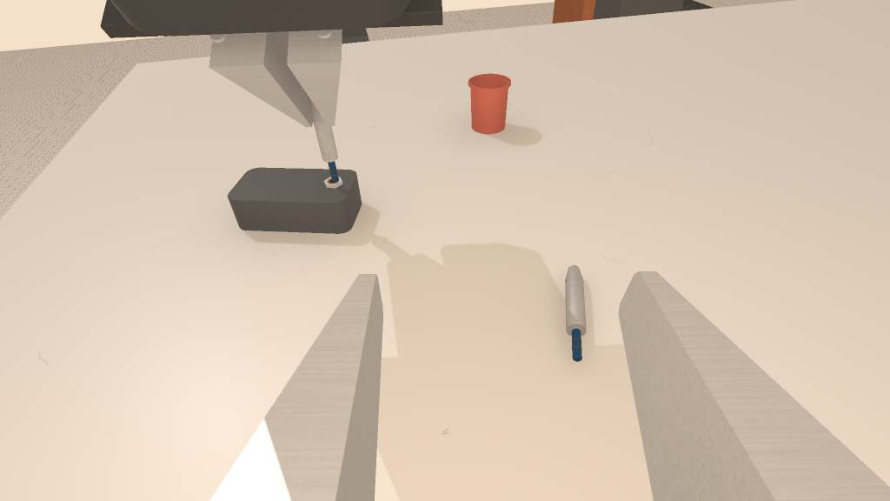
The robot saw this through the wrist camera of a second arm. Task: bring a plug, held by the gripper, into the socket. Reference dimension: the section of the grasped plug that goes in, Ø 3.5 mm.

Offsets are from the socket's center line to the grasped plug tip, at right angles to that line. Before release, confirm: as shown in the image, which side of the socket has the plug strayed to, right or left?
Right
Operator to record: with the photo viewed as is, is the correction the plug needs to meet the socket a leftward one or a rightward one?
Leftward
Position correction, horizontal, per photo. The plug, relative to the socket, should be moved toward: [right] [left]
Left
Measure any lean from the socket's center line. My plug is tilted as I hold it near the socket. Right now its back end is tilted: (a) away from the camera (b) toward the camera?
b
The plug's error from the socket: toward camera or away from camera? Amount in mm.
Toward camera, 3.4 mm.
